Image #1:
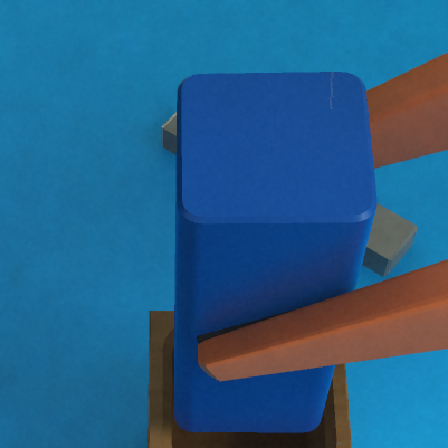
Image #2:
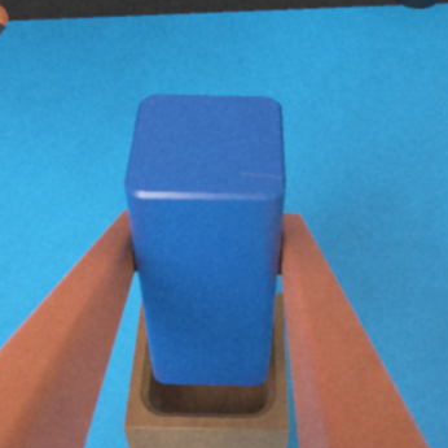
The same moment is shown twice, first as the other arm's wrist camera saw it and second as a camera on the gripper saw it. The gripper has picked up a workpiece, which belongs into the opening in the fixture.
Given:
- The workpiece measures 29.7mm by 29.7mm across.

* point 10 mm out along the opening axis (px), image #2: (208,335)
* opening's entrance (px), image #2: (209,354)
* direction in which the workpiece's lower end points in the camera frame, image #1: [0.05, 0.45, 0.89]
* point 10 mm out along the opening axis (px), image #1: (250,370)
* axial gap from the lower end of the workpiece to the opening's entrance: 0.009 m
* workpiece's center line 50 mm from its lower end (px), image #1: (264,222)
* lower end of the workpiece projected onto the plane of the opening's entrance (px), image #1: (243,390)
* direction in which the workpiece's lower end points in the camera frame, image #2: [-0.01, 0.70, 0.72]
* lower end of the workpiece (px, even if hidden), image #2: (212,335)
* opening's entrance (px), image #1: (247,393)
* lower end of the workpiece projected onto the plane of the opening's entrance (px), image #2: (212,351)
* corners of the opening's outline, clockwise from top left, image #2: (157,304), (266,306), (269,411), (145,409)
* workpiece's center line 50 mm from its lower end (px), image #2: (209,210)
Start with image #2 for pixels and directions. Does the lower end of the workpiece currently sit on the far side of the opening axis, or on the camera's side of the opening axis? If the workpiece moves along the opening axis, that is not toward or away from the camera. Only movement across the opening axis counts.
far side
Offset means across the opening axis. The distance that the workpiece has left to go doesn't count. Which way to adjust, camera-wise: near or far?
Near.
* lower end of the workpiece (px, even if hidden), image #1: (245,370)
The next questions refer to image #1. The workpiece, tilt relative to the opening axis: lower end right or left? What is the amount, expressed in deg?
0°
